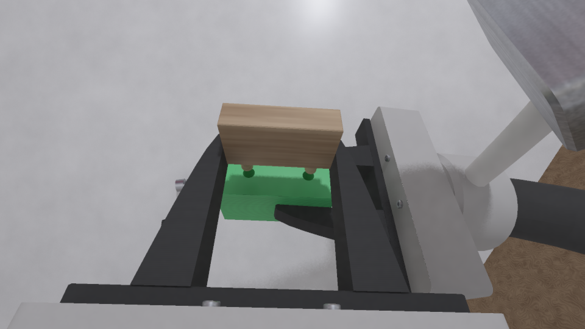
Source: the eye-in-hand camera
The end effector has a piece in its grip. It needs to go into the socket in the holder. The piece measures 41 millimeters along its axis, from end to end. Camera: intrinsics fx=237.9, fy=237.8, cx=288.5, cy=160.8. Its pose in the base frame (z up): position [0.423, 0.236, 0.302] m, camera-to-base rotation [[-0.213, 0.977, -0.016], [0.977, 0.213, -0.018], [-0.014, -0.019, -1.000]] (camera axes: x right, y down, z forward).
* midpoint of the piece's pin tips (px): [279, 168]
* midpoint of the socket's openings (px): [278, 174]
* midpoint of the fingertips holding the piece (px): [280, 144]
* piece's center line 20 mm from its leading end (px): [280, 146]
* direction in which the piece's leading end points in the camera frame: [-0.06, 0.58, 0.82]
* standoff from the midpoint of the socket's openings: 9.0 mm
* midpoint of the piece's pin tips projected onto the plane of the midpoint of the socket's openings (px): [278, 176]
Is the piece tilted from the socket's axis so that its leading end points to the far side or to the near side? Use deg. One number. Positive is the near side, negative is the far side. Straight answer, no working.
0
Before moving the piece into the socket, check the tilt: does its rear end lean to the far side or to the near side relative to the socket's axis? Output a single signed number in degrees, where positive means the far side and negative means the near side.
0
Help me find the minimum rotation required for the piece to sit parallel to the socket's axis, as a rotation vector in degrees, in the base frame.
[0, 0, 0]
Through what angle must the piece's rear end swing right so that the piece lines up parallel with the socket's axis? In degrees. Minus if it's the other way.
0
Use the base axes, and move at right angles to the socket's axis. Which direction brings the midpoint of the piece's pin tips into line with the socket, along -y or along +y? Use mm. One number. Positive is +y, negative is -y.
-0.3
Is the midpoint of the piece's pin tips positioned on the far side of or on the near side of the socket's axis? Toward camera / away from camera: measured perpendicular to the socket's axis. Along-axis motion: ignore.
near side
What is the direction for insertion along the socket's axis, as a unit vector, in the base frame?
[0.56, 0.05, -0.82]
